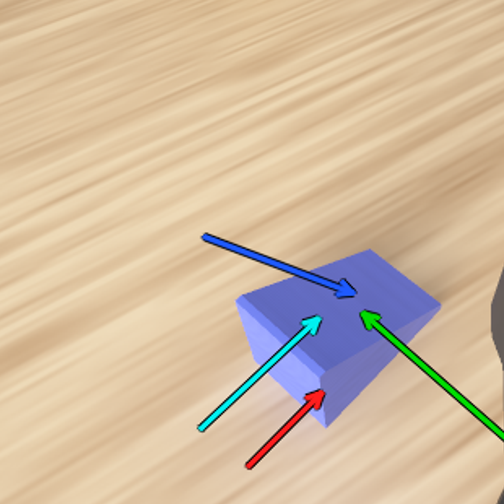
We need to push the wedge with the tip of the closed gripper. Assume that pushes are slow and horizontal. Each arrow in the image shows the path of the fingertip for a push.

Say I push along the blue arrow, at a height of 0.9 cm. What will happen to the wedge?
It slides, and turns clockwise by about 30° (seen from above).
